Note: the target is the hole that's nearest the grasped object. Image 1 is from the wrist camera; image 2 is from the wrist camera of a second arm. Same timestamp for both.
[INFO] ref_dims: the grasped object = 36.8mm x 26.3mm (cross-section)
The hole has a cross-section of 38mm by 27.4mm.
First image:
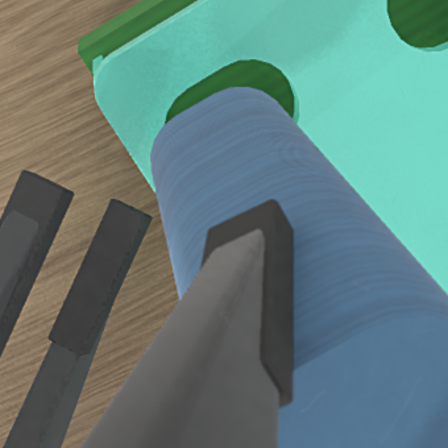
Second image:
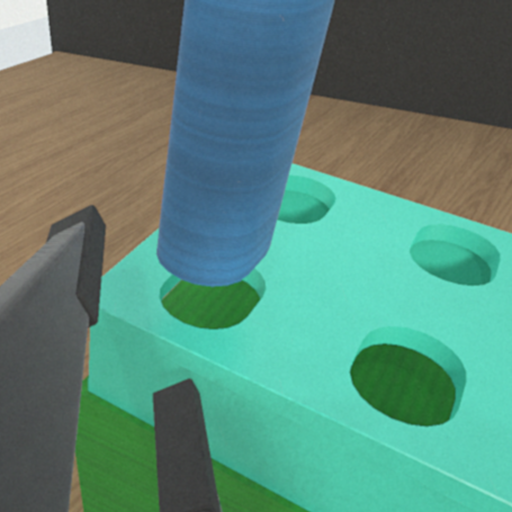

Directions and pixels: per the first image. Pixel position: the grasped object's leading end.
(221, 150)
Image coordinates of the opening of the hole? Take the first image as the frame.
(232, 121)
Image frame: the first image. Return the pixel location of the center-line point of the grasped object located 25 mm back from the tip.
(235, 176)
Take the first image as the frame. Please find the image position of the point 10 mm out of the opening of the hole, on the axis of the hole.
(237, 130)
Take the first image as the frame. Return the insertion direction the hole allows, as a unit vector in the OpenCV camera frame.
[-0.19, -0.38, 0.90]
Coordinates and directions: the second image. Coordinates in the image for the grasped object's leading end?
(214, 246)
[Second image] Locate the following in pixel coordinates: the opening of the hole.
(213, 289)
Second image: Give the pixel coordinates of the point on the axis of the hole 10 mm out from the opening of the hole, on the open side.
(218, 262)
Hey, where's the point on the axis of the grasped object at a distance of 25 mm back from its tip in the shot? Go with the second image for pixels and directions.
(229, 163)
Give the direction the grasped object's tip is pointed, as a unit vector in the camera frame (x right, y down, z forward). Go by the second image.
[-0.06, 0.76, 0.64]
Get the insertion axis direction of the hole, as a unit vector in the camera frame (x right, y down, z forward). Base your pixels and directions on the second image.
[-0.06, 0.76, 0.64]
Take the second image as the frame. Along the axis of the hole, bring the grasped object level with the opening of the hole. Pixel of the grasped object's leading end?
(204, 299)
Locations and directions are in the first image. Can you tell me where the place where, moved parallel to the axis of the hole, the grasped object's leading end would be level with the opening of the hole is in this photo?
(212, 133)
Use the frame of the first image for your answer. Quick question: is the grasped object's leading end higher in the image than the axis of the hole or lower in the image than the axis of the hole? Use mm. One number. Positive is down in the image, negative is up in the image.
2.8
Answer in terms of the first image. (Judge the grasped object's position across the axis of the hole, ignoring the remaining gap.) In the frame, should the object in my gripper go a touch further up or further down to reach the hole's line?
up
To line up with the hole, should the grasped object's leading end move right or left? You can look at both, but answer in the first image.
Right
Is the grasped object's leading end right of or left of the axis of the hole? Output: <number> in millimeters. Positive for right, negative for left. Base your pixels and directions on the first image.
-5.3
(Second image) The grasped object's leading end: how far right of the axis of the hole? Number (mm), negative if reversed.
-2.1
